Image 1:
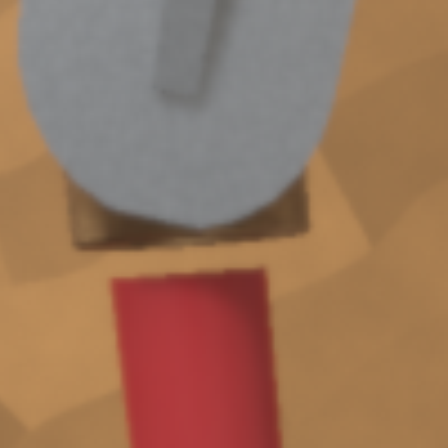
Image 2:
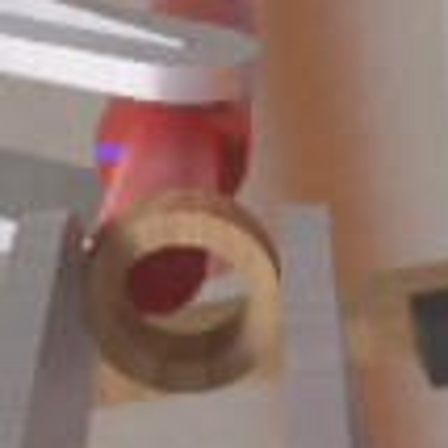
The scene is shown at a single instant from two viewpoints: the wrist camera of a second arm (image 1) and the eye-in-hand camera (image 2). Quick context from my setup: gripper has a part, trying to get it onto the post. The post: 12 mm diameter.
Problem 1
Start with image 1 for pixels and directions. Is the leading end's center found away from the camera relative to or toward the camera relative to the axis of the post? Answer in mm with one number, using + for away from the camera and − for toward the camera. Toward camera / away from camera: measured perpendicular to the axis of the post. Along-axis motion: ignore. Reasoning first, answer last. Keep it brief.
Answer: Image 1: leading end at (192, 241), post at (188, 273)
Image 2: leading end at (185, 276), post at (147, 262)
Let g be the gap along the axis, d the offset away from image 1's camera, and s the offset to the right in image 1
s ≈ 0.6 mm
In image 1 it looks 2.3 mm out along the axis: 1.0 g = 2.3
In image 2 it looks 3.9 mm across the axis (right is positive): 0.97 d + 0.25 s = 3.9
Solving: g = 2.3 mm, d = 3.9 mm
=> 3.9
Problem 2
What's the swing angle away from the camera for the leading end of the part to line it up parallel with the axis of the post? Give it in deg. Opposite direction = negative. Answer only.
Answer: 1
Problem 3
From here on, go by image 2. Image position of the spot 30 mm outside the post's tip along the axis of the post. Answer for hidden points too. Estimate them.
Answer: (115, 406)
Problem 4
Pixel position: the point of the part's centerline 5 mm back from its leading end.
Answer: (183, 296)
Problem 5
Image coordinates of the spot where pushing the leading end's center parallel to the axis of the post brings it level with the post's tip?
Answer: (186, 267)
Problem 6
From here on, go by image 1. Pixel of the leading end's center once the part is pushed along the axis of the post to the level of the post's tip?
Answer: (196, 272)
